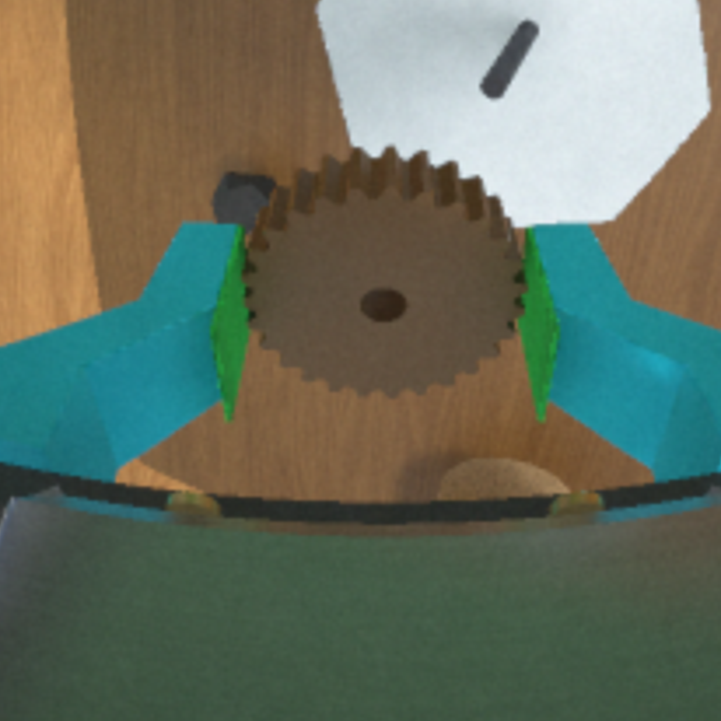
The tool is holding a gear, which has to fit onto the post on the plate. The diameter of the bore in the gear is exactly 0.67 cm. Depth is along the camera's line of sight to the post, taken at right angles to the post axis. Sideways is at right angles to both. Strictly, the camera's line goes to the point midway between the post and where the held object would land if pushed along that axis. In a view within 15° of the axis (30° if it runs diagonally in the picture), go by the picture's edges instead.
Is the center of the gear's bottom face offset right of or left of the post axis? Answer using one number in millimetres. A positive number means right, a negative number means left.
0
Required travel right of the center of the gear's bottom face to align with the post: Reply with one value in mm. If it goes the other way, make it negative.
0
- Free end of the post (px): (492, 87)
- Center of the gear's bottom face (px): (383, 259)
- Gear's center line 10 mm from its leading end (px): (383, 301)
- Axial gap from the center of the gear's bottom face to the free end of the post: 74 mm
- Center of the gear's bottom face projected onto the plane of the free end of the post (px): (495, 86)
